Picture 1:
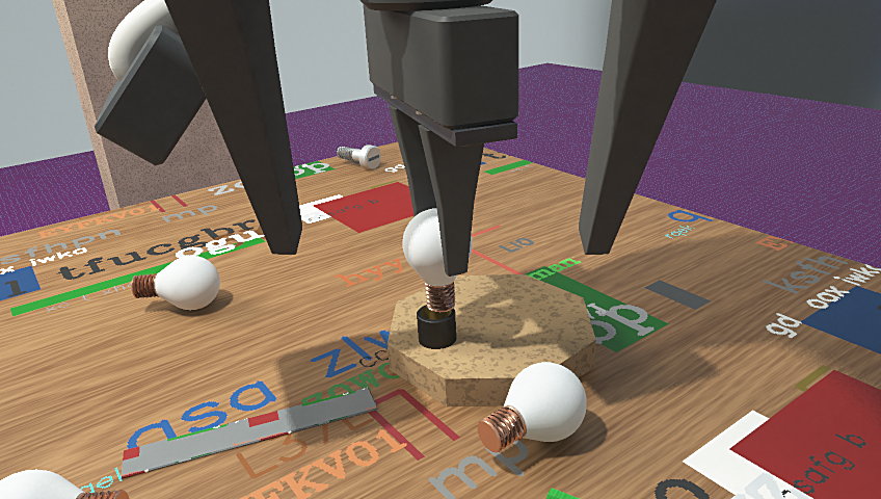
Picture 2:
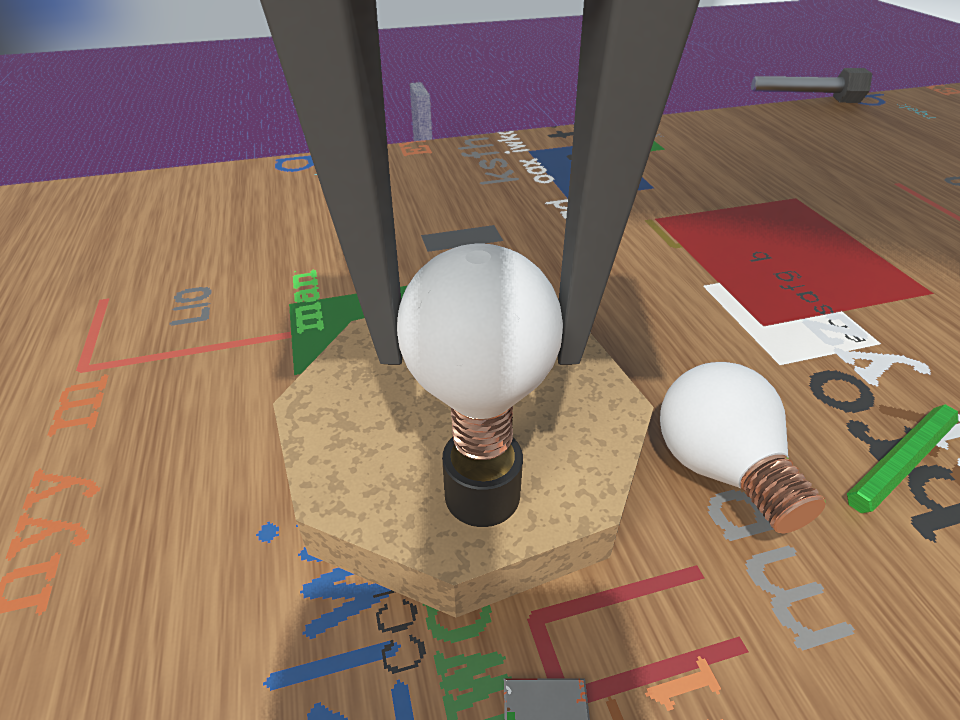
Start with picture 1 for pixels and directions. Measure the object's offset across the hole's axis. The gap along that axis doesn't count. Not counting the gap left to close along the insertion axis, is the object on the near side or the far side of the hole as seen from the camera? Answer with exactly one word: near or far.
far
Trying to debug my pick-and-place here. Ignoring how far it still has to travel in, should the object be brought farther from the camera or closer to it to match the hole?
Closer
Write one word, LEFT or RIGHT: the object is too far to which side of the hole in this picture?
RIGHT
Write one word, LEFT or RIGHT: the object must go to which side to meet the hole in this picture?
LEFT
